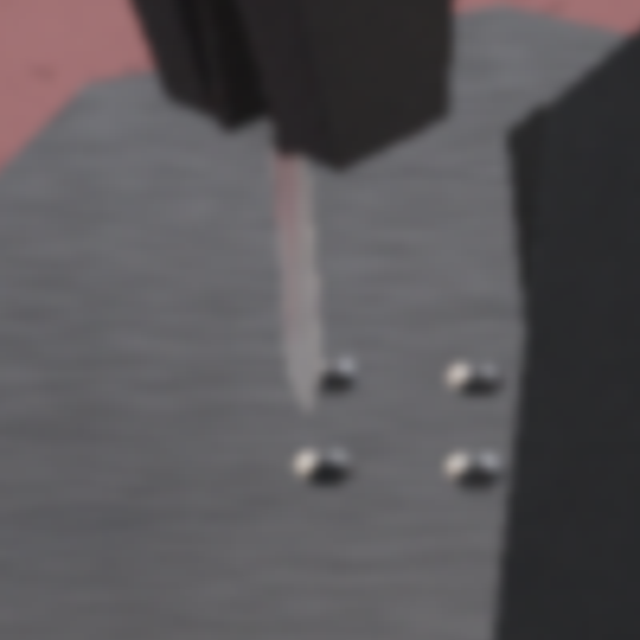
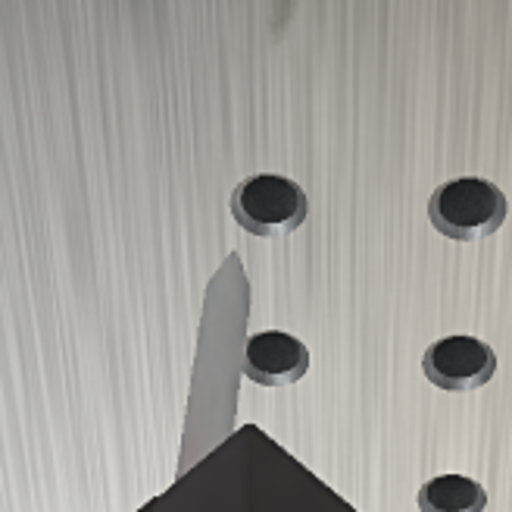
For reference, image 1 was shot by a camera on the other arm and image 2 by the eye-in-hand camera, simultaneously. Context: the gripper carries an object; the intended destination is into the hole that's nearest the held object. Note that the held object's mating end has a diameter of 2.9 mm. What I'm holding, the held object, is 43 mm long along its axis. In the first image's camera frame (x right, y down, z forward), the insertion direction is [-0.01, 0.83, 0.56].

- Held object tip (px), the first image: [307, 412]
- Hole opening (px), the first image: [326, 467]
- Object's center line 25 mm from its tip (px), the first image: [290, 169]
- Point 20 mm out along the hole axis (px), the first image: [325, 282]
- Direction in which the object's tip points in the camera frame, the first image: [0.04, 0.83, 0.56]
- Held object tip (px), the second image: [234, 252]
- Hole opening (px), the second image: [268, 205]
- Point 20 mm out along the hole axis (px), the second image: [244, 402]
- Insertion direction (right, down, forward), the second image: [0.10, -0.66, 0.74]
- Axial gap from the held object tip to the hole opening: 7.4 mm
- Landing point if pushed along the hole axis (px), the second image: [243, 185]
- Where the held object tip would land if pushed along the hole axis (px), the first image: [307, 479]

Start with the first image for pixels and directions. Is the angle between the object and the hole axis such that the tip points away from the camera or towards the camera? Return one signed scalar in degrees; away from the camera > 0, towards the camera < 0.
0

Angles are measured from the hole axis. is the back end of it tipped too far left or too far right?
left

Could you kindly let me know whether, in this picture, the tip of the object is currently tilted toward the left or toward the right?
The tip is tilted toward the right.

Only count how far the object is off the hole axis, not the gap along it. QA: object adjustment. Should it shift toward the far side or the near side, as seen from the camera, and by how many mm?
Far side, 1.6 mm

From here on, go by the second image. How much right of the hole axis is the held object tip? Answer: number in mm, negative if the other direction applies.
-1.8

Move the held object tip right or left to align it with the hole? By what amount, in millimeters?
Right, 1.8 mm
